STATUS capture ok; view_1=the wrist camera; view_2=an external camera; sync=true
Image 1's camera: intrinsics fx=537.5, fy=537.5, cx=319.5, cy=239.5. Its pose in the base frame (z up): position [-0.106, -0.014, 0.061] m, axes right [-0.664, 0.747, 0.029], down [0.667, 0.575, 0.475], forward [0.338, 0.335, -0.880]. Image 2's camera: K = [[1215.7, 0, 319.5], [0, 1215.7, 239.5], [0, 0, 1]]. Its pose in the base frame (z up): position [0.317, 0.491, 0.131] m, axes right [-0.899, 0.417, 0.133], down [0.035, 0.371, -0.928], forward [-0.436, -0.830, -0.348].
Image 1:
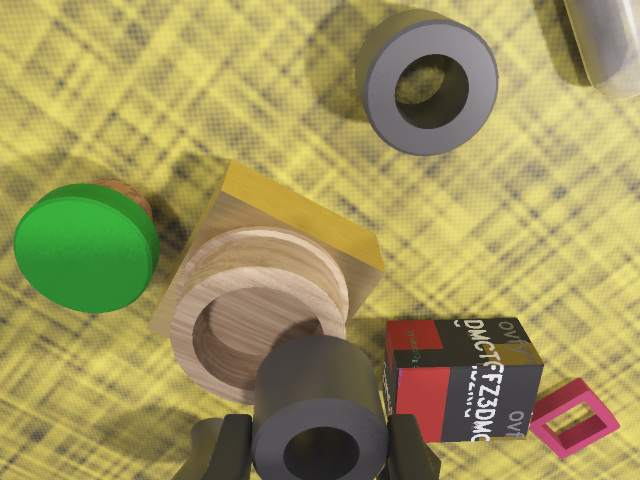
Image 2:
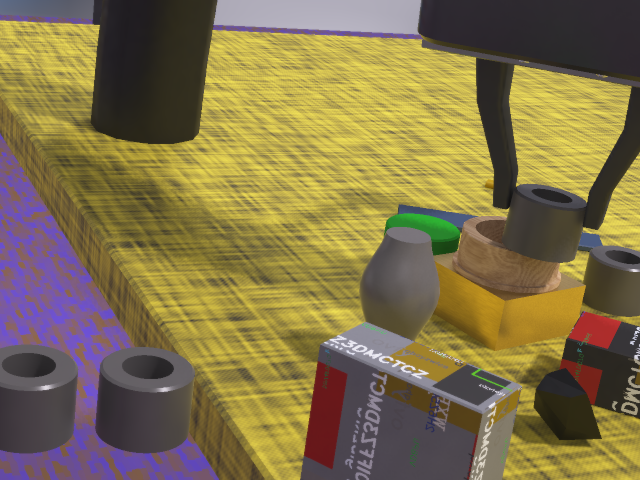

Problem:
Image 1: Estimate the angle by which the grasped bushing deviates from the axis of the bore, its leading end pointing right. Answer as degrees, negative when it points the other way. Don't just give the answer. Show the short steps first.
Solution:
Leading end at (315, 384)
20 mm back along its center line: (319, 436)
If it were straight, that would be at (316, 438)
The difference has a component of 2.9 px right
At about 3.84 px/mm, that's 2.9 / 3.84 = 0.8 mm
Its rear end leans asin(0.8 / 20) = 2° that way, so its leading end points left
=> -2
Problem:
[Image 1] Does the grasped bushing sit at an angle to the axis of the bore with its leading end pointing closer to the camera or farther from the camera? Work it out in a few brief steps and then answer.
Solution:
If it were straight, the grasped bushing would be seen about 43° from end-on
It's seen about 41° from end-on
Its rear end leans 43 - 41 = 2° closer to the camera, so its leading end points farther from the camera
=> Farther
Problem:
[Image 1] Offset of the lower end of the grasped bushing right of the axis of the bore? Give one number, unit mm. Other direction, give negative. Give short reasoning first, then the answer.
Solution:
Leading end at (315, 384), bore at (258, 342)
Gap along the axis ≈ 1.2 mm
Pushed straight in, it lands at (315, 381)
Its miss has a component of 57.8 px right
Scale that way ≈ 3.48 px/mm
Offset = 57.8 / 3.48 = 16.6 mm
=> 16.6
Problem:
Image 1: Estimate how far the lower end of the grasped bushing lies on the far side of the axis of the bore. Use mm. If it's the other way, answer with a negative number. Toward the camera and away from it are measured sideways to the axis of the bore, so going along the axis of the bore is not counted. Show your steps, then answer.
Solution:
Image 1: leading end at (315, 384), bore at (258, 342)
Image 2: leading end at (538, 248), bore at (513, 233)
Let g be the gap along the axis, d the offset away from image 1's camera, and s the offset to the right in image 1
s ≈ 16.6 mm
In image 1 it looks 10.5 mm out along the axis: 0.63 g + 0.77 d - 0.07 s = 10.5
In image 2 it looks -4.6 mm out along the axis: 0.95 g - 0.31 d - 0.08 s = -4.6
Solving: g = 1.2 mm, d = 14.2 mm
=> 14.2
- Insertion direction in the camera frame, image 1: [-0.03, -0.47, 0.88]
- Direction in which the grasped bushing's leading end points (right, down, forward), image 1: [-0.07, -0.44, 0.90]
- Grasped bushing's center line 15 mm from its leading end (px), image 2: (546, 218)
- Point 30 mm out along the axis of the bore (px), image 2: (525, 174)
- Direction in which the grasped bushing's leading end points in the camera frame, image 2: [-0.18, 0.93, 0.32]
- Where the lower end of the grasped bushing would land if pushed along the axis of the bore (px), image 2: (537, 250)
